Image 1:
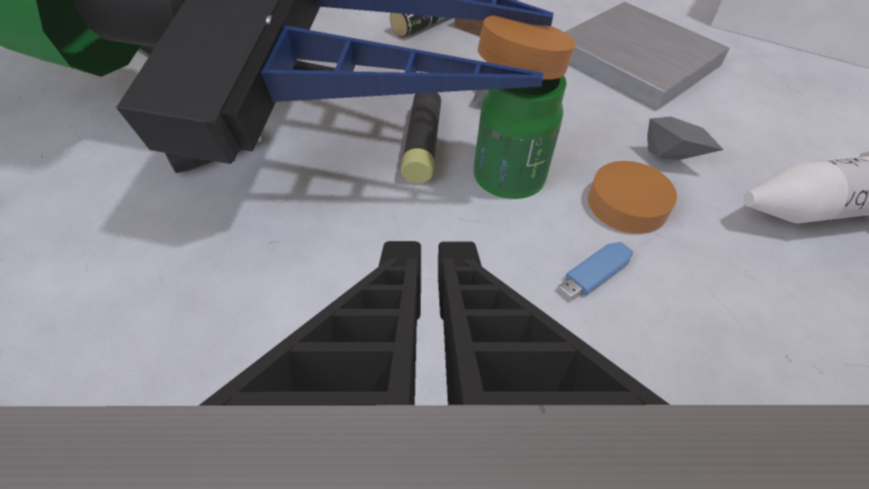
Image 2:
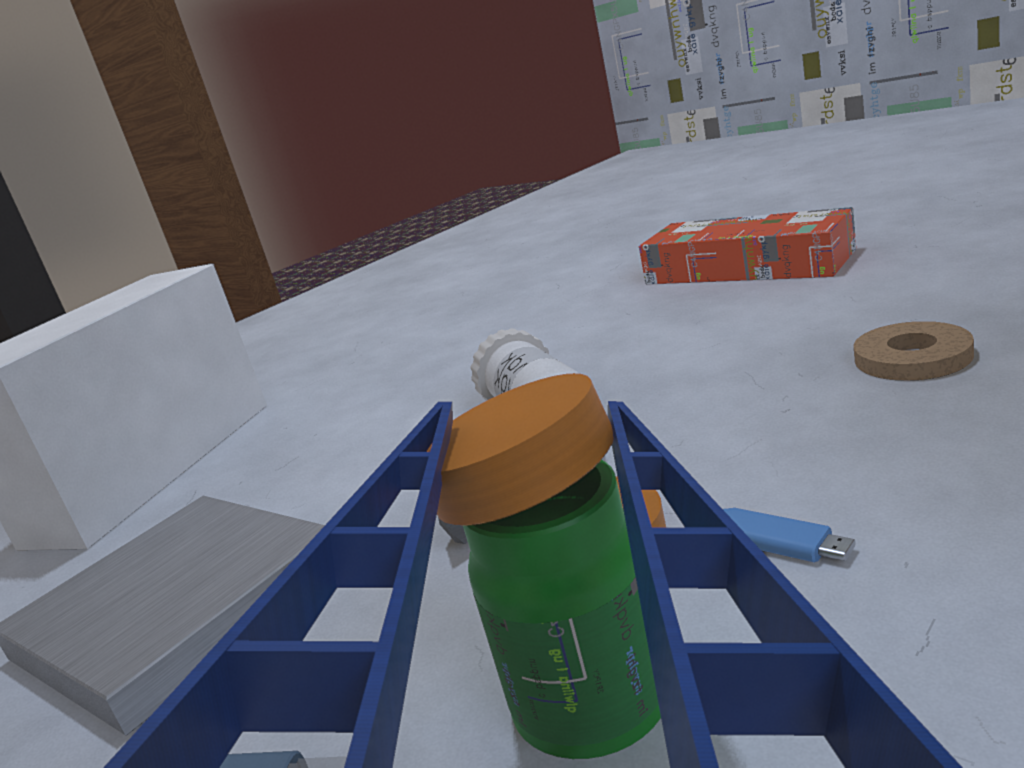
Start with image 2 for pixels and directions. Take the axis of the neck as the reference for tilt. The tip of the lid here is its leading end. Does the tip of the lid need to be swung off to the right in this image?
No.
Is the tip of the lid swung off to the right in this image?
Yes.
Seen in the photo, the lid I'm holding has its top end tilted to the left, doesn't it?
Yes
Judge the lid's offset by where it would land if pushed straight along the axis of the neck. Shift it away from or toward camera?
Away
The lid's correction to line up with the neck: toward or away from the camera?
Away
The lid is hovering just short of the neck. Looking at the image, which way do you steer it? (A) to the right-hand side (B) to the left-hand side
A
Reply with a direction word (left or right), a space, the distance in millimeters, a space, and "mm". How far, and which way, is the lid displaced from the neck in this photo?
left 1 mm
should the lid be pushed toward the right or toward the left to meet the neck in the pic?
toward the right
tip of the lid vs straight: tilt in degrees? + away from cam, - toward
-8°
